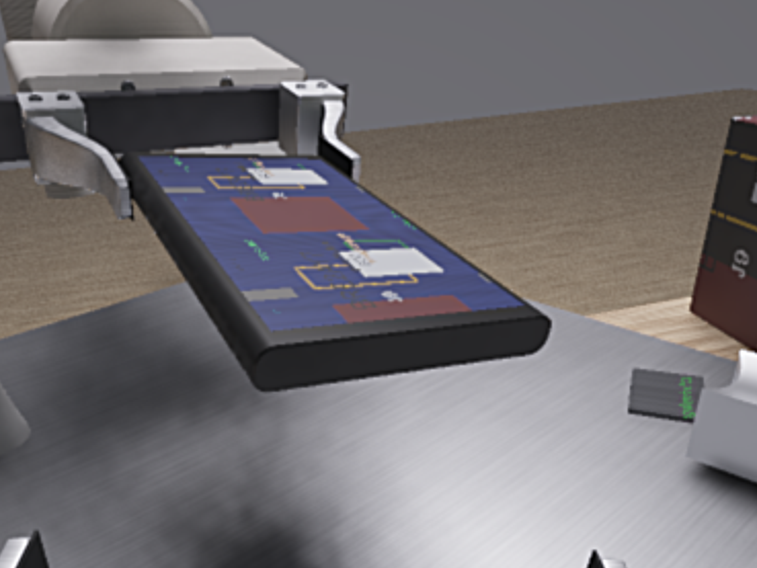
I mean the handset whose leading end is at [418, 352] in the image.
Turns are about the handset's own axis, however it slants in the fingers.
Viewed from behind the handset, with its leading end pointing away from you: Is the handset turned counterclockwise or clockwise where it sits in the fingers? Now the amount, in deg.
Counterclockwise, 5°
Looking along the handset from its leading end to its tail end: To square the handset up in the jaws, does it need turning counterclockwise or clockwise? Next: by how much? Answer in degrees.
Counterclockwise, 5°
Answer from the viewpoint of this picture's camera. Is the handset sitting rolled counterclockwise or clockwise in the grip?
Clockwise
